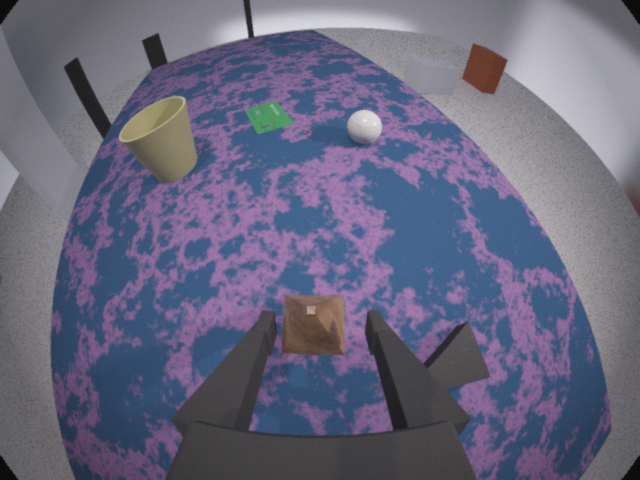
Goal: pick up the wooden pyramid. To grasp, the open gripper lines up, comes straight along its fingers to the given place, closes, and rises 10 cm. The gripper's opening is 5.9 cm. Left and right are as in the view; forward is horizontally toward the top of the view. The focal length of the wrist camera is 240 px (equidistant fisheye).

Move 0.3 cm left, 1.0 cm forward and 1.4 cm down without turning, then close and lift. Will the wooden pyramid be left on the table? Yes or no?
No

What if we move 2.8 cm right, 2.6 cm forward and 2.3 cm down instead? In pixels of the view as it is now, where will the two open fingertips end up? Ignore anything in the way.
(318, 296) and (392, 294)

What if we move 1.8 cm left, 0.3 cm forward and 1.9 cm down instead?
(257, 321) and (336, 323)

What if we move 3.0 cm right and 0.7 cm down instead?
(322, 325) and (405, 322)

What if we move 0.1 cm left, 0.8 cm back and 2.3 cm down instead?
(280, 338) and (360, 338)

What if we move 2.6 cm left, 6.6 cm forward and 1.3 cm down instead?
(254, 245) and (325, 245)

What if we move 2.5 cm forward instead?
(278, 287) and (363, 287)
